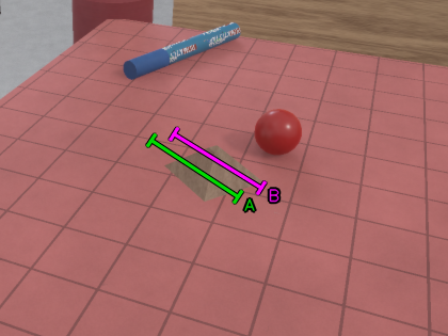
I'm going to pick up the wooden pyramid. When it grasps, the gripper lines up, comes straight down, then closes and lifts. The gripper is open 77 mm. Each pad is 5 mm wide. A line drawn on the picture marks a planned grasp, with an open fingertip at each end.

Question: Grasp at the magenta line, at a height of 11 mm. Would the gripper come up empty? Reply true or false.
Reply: true
